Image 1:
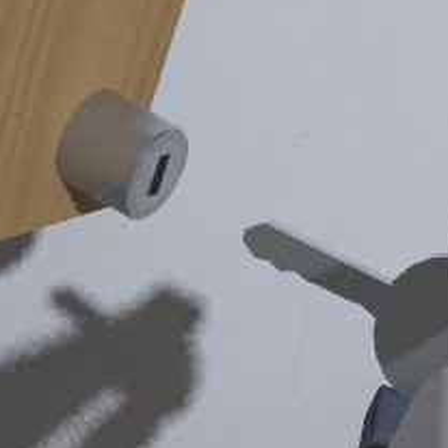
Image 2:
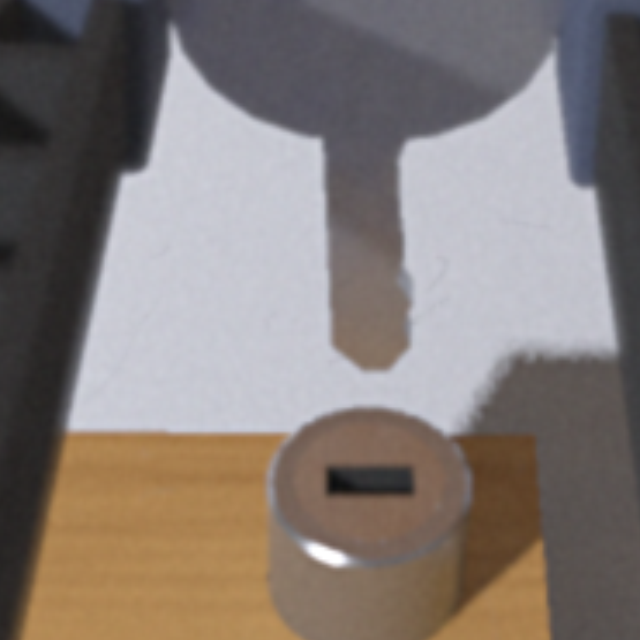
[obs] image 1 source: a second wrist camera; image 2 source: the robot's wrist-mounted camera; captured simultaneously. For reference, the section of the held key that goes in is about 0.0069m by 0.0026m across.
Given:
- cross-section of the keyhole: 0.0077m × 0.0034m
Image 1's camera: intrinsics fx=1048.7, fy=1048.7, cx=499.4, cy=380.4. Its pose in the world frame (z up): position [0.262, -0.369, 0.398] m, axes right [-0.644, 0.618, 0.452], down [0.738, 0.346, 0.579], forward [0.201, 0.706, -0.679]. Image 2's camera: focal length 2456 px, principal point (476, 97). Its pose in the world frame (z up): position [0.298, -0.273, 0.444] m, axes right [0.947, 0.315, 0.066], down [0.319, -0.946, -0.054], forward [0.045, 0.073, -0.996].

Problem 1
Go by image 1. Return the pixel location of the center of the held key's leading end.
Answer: (247, 232)
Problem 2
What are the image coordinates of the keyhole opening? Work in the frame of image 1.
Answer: (158, 175)
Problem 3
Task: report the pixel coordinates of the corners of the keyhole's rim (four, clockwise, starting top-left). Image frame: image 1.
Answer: (159, 156), (170, 153), (157, 193), (146, 196)
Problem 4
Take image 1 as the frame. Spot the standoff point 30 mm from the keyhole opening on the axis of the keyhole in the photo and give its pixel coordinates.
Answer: (312, 260)
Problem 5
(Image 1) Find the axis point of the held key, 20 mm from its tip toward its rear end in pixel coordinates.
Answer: (354, 286)
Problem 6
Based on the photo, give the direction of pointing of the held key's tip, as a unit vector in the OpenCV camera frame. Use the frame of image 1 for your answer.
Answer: [-0.89, -0.45, 0.07]
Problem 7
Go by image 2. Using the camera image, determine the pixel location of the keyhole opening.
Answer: (369, 481)
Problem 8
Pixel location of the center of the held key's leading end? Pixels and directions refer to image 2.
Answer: (376, 359)
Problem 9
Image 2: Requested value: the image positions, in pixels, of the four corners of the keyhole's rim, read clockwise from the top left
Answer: (325, 465), (414, 465), (414, 497), (324, 496)
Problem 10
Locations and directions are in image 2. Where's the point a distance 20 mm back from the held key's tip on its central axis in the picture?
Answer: (371, 179)
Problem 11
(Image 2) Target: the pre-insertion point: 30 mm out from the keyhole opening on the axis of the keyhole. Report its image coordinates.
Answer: (379, 236)
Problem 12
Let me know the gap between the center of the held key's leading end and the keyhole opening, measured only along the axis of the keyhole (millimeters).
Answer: 19.1
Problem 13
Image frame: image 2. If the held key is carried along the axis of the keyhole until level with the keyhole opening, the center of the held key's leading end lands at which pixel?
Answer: (369, 509)
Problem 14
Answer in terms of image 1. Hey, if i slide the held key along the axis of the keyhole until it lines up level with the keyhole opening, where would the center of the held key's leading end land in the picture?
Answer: (148, 177)
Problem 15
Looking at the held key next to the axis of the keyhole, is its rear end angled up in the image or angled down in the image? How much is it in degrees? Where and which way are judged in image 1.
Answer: 2 degrees up
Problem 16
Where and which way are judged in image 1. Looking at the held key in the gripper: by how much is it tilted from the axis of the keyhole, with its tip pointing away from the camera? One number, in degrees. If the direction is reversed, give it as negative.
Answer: +1
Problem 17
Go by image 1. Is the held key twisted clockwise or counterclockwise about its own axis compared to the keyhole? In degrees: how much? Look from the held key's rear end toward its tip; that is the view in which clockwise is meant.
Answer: 1 degree clockwise
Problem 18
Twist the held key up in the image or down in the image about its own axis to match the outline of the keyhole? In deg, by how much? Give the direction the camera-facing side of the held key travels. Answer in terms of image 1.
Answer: 1 degree down
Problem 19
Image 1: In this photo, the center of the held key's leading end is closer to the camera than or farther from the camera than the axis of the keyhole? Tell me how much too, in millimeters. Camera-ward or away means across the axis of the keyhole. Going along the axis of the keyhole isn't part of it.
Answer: 2.8 mm closer
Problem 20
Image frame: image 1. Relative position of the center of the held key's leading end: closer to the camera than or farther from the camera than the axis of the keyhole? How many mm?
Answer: 2.8 mm closer
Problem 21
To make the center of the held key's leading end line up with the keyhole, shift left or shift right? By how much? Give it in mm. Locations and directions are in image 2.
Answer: 0.1 mm left
